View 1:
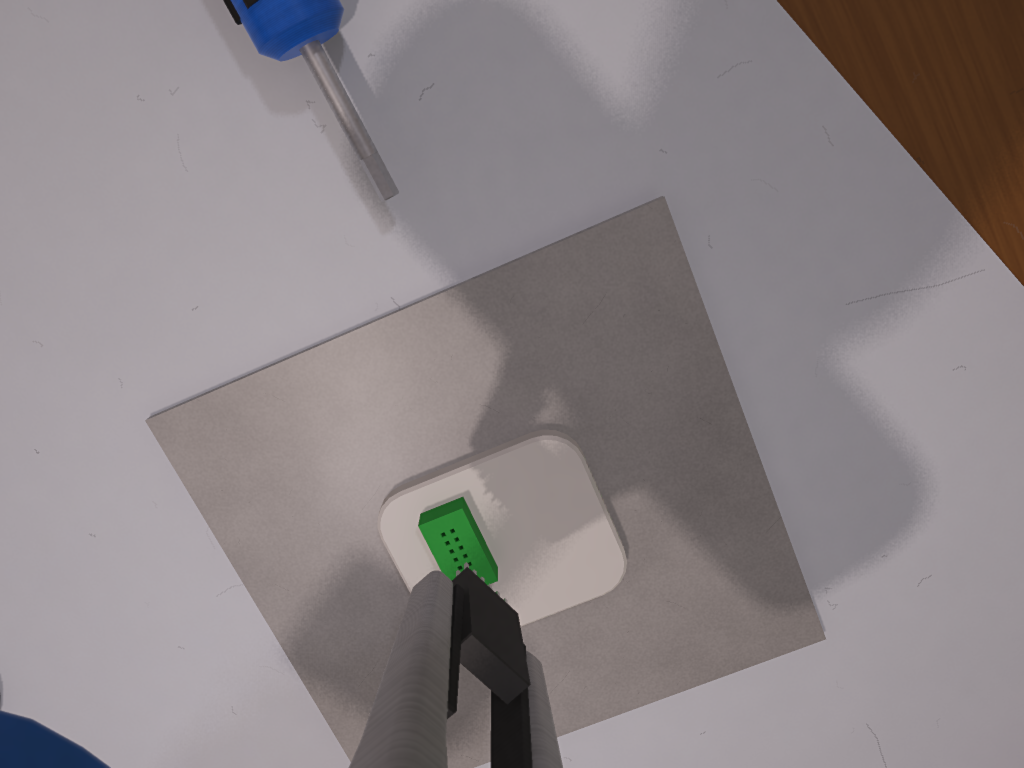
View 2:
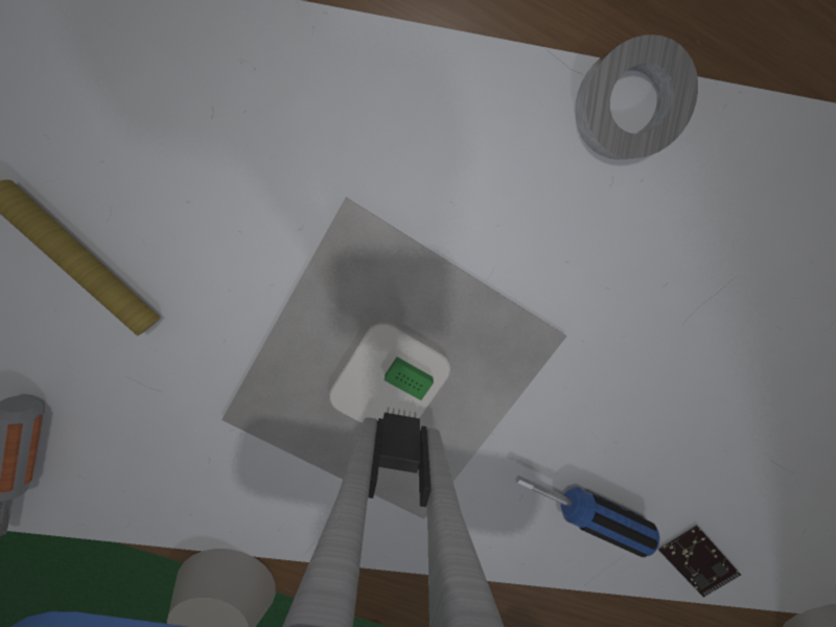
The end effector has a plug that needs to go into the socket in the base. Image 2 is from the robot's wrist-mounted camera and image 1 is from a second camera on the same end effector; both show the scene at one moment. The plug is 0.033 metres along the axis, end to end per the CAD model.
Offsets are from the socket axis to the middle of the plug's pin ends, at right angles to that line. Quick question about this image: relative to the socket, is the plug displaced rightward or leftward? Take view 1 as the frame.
It's displaced rightward.
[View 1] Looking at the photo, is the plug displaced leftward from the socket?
No
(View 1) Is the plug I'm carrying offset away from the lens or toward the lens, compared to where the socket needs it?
It's offset toward the lens.
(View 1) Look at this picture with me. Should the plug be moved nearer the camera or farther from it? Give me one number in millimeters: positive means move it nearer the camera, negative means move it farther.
-3.0 mm
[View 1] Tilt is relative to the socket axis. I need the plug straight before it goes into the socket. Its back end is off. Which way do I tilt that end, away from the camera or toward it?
Away from the camera.
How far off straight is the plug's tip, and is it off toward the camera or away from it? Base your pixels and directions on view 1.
4°, away from the camera
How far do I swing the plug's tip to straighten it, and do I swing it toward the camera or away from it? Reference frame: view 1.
4°, toward the camera
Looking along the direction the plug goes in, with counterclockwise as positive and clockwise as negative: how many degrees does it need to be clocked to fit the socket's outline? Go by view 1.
-20°
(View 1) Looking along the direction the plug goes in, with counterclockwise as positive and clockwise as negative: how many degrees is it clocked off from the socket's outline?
20°
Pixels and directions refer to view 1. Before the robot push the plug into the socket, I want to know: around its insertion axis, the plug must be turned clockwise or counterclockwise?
Clockwise
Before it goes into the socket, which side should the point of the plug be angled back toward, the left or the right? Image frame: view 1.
It should be angled back toward the right.
